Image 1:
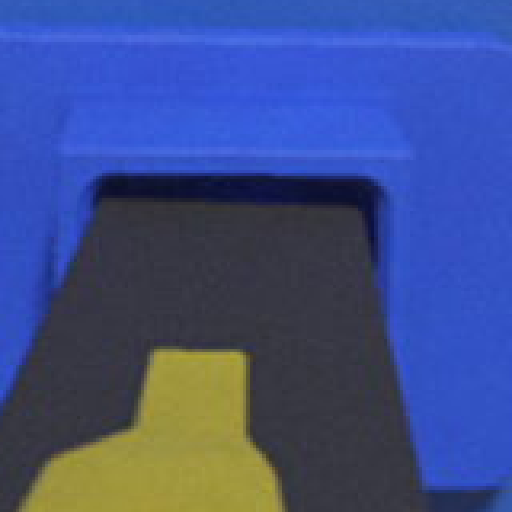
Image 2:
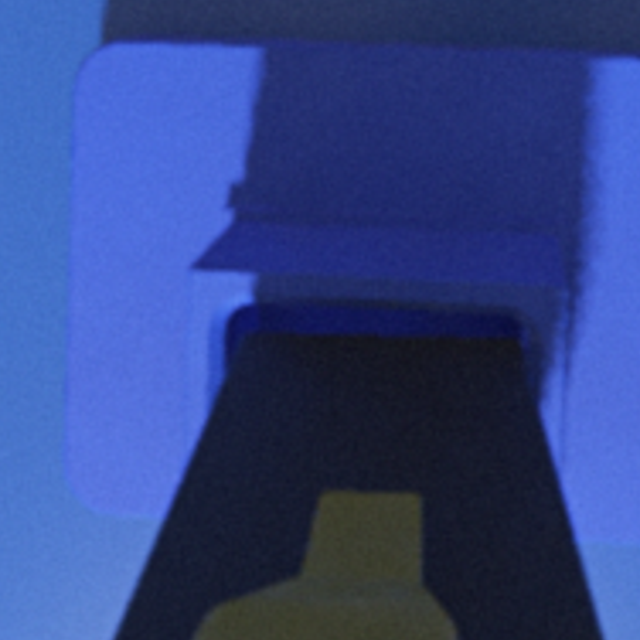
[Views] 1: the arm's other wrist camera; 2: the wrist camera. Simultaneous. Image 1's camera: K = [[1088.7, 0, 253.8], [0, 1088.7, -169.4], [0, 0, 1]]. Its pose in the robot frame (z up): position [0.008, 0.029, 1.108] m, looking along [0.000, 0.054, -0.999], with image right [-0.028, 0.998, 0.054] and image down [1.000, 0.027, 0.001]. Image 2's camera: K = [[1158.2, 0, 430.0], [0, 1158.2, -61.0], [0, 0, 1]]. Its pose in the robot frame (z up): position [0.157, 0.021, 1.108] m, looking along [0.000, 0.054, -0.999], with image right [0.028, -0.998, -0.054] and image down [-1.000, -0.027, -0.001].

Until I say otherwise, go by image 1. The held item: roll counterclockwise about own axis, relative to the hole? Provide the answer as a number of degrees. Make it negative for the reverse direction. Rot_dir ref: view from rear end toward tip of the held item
0
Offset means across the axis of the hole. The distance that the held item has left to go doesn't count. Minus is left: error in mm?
-1 mm
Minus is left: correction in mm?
1 mm
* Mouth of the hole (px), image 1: [233, 288]
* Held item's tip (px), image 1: [225, 294]
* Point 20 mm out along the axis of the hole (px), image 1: [238, 346]
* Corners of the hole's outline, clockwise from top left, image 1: [90, 184], [381, 186], [375, 391], [84, 391]
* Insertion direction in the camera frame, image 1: [-0.05, 0.00, 1.00]
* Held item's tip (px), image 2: [378, 431]
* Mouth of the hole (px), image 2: [371, 421]
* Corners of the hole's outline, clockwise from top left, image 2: [221, 305], [530, 319], [523, 539], [215, 522]
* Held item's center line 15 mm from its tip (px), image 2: [376, 477]
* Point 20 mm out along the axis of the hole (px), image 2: [356, 482]
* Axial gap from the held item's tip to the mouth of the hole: 3 mm
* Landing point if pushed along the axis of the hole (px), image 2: [380, 423]
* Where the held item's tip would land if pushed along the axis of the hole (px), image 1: [225, 286]
